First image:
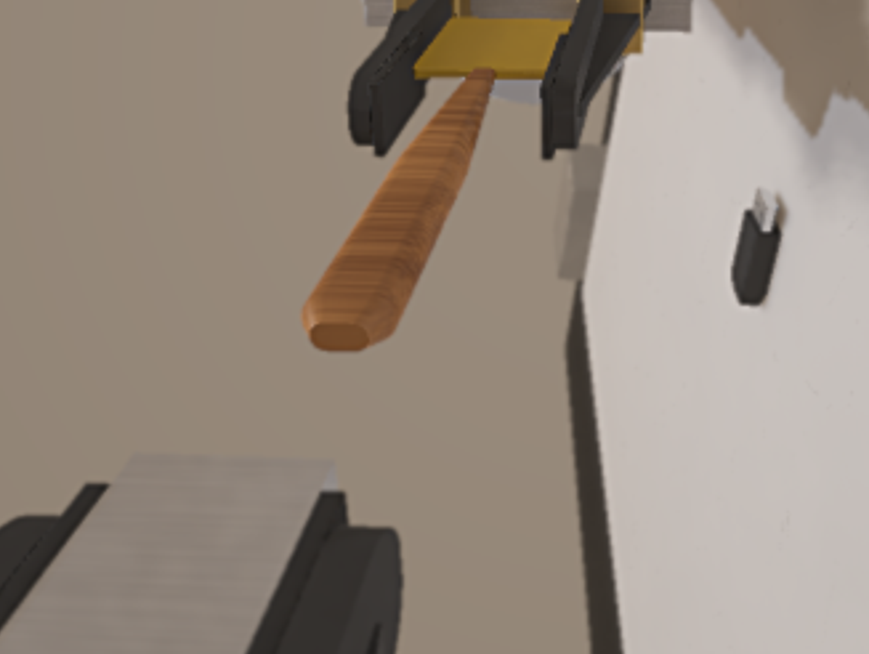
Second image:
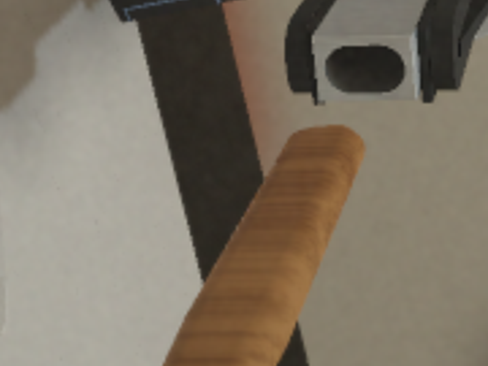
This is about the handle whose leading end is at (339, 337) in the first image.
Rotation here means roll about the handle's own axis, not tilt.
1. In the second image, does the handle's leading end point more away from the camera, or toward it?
Away
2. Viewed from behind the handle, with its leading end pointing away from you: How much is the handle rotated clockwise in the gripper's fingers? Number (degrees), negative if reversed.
0.0
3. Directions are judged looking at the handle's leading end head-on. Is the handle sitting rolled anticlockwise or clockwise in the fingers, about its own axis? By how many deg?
0.0°
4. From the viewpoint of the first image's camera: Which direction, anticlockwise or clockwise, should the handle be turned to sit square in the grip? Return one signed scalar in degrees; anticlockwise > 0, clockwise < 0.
0.0
